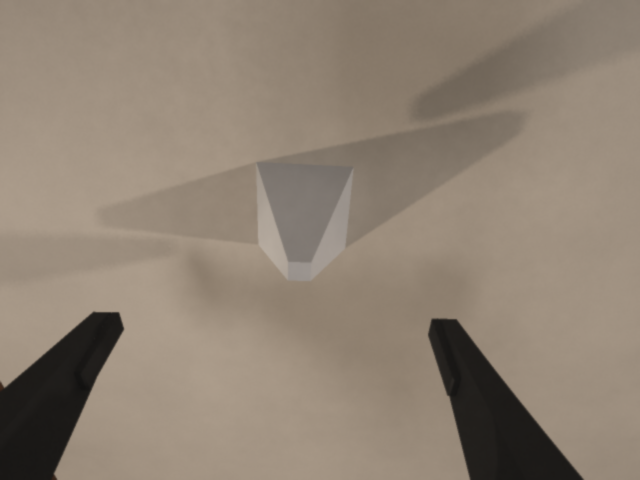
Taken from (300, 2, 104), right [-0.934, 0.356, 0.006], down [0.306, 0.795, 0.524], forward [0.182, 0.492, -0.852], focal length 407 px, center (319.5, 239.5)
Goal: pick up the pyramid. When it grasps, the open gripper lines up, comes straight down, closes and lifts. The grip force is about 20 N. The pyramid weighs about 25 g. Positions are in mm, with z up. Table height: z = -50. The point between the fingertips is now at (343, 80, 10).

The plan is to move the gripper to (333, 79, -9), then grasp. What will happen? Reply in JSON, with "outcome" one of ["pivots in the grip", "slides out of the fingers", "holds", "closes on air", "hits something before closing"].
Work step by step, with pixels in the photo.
Open fingertips: (168, 269) and (444, 276)
Their height above the table: 41 mm
Way in: clear.
The fingers overlap it by 5 mm from their tips.
Width at the pads: 10 mm
Once gripped, the pads press on it about 20° from head-on.
Weight: about 25 g
Center of mass: (302, 224), 3 mm horizontally from the middle of where it's gripped
The pads can hold that.
Answer: {"outcome": "holds"}

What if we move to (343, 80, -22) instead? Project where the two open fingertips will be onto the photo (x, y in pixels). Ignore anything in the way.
(157, 261) and (409, 267)

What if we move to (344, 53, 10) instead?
(61, 253) and (403, 261)

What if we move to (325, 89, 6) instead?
(190, 315) and (486, 321)

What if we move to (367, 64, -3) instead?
(47, 277) and (338, 283)

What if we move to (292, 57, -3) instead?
(244, 183) and (576, 192)

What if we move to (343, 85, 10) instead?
(131, 330) and (432, 336)

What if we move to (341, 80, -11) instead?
(150, 278) and (420, 284)
